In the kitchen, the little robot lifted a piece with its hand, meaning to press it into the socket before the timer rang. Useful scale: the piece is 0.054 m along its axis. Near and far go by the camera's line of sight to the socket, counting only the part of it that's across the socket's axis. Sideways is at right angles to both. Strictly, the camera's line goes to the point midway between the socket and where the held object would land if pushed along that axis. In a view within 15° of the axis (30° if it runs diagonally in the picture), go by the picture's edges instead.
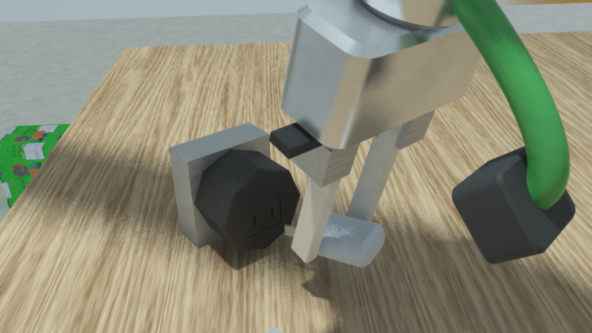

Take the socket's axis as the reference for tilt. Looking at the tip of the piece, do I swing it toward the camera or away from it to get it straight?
Away

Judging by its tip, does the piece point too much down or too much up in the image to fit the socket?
down

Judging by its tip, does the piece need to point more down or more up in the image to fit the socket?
up

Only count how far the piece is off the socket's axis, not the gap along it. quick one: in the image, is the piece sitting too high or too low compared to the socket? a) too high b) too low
a

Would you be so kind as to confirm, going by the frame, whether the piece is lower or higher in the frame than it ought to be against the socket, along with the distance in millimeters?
Higher, 6 mm

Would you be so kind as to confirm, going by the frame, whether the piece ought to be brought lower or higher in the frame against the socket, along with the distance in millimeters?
Lower, 6 mm

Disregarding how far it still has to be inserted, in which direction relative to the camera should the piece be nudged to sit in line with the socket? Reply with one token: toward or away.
toward
